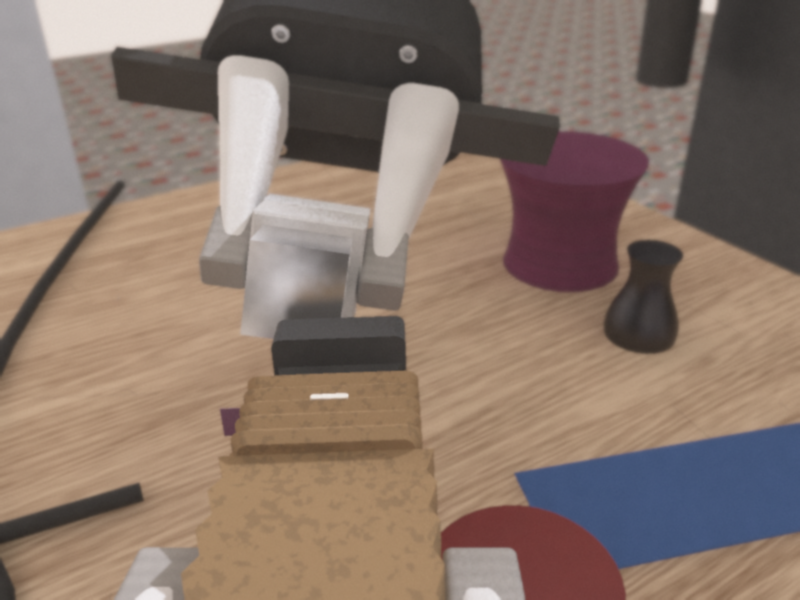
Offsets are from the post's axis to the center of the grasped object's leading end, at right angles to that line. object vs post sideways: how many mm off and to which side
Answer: 13.6 mm, right
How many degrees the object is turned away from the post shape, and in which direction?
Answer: 11° counterclockwise
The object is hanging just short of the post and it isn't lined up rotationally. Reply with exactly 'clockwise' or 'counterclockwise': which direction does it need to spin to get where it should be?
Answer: clockwise
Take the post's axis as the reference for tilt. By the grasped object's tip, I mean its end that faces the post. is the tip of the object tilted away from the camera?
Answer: no
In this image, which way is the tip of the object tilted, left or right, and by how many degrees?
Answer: Left, 3 degrees
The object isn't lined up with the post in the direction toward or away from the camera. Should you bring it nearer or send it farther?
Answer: Nearer
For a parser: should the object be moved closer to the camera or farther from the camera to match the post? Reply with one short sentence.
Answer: It should be moved closer to the camera.
